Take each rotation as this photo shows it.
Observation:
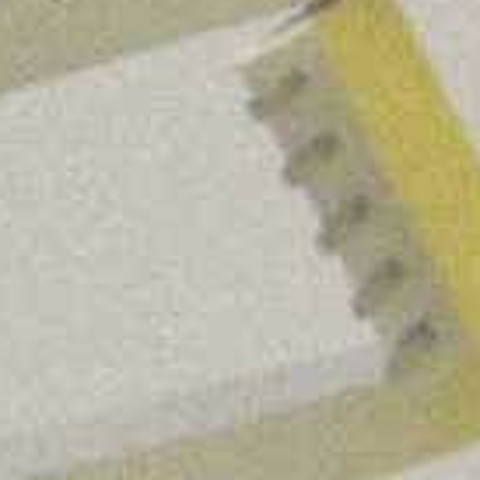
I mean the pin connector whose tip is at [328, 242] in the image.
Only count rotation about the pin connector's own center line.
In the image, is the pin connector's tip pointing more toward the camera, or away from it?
toward
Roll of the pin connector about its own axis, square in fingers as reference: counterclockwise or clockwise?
counterclockwise
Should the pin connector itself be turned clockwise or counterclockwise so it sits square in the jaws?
clockwise
